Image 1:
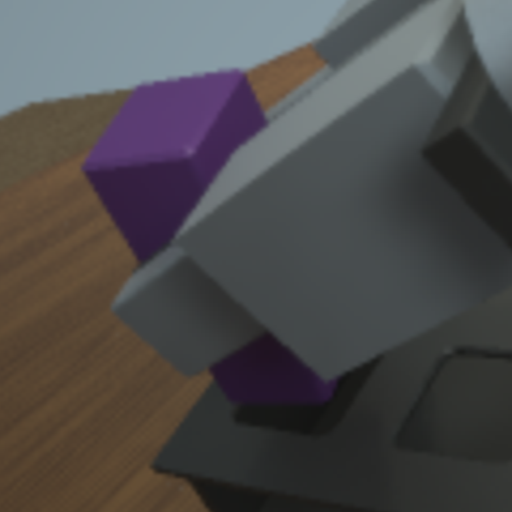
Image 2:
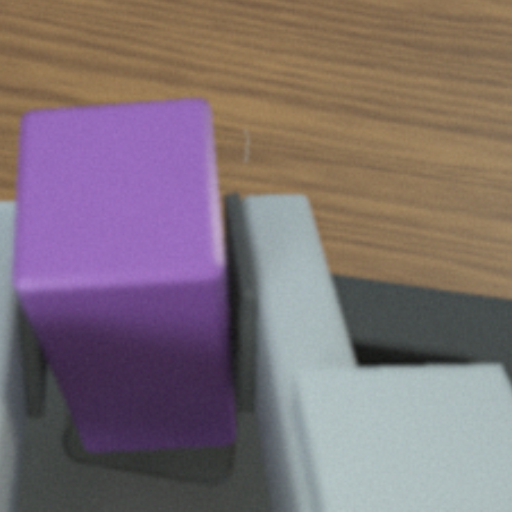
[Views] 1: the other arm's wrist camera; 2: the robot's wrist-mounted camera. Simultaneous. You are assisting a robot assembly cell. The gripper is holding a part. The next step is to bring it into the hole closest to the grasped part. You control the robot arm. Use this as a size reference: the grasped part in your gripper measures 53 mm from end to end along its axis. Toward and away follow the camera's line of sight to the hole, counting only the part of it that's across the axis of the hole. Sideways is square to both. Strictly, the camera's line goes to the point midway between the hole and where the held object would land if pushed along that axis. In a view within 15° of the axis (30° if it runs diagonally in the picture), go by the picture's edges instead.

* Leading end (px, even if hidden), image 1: x=297, y=359
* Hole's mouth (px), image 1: x=308, y=380
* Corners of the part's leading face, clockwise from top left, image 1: x=269, y=321, x=361, y=318, x=328, y=402, x=233, y=401
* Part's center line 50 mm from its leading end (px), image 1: x=168, y=130
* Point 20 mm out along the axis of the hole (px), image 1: x=261, y=294
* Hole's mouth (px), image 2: x=156, y=386
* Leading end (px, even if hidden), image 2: x=157, y=373
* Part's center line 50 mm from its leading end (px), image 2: x=118, y=198
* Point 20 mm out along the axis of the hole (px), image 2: x=156, y=325
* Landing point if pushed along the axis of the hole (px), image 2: x=157, y=387
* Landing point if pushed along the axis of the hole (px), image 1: x=308, y=380
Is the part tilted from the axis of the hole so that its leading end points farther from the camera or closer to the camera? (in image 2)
Farther
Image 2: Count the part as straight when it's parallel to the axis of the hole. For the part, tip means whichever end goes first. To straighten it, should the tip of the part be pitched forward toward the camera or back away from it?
The tip should be pitched forward toward the camera.
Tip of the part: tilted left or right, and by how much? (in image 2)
Right by 5°
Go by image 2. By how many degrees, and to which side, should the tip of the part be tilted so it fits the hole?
5° to the left
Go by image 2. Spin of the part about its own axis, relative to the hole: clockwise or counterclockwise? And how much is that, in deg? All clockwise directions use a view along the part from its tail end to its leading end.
Counterclockwise, 10°
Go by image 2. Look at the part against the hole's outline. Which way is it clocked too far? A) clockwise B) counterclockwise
B
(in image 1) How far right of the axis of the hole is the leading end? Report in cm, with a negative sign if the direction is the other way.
0.01
